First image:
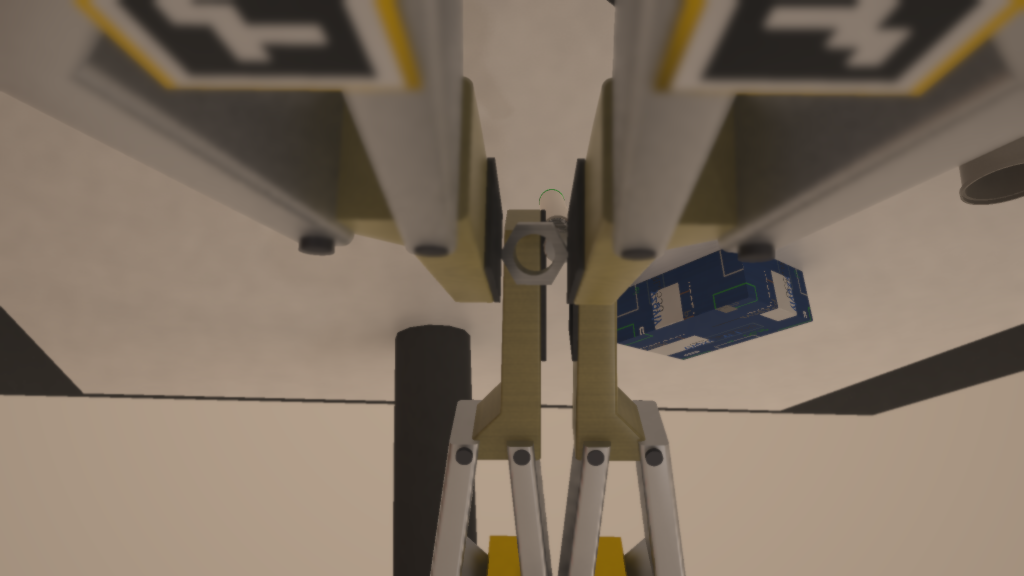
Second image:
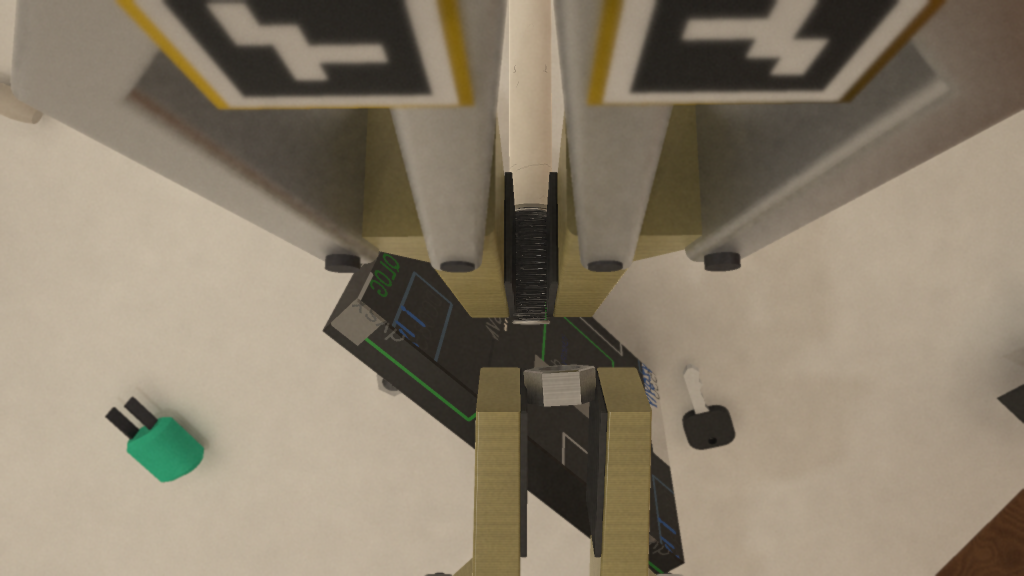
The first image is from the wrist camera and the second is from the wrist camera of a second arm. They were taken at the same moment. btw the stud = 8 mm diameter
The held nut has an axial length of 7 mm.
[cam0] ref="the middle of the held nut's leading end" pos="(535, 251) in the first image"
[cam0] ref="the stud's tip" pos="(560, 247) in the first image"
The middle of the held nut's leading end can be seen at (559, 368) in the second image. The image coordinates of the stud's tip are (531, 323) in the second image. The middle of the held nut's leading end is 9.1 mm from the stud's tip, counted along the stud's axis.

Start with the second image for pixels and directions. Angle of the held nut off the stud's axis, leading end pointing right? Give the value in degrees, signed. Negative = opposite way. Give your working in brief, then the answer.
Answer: Leading end at (559, 368)
10 mm back along its center line: (562, 416)
If it were straight, that would be at (559, 417)
The difference has a component of 2.8 px right
At about 4.86 px/mm, that's 2.8 / 4.86 = 0.6 mm
Its tail end leans asin(0.6 / 10) = 3° that way, so its leading end points left
Answer: -3

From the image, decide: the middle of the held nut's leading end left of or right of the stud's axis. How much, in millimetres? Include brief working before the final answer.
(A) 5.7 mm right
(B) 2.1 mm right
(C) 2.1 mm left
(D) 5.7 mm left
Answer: Leading end at (559, 368), stud at (531, 323)
Gap along the axis ≈ 9.1 mm
Pushed straight on, it lands at (558, 323)
Its miss has a component of 27.6 px right
Scale that way ≈ 4.83 px/mm
Offset = 27.6 / 4.83 = 5.7 mm
Answer: A

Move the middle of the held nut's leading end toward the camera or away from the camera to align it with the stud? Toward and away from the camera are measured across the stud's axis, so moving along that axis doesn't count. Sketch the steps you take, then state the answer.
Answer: Leading end at (559, 368), stud at (531, 323)
Gap along the axis ≈ 9.1 mm
Pushed straight on, it lands at (558, 323)
Its miss has a component of 0.1 px away from the camera
Scale that way ≈ 0.13 px/mm
Offset = 0.1 / 0.13 = 0.8 mm
Answer: Toward

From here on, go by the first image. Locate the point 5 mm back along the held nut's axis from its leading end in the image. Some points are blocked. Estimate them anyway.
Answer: (534, 253)

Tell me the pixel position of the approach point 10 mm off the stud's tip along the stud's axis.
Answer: (562, 255)

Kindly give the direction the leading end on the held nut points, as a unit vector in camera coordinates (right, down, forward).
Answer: [0.09, -0.17, 0.98]

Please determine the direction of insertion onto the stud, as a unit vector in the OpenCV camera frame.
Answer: [0.03, -0.22, 0.97]

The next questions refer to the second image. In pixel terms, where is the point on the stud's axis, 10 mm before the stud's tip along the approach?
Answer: (531, 372)

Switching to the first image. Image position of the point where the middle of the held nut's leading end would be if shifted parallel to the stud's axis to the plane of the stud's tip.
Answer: (535, 244)
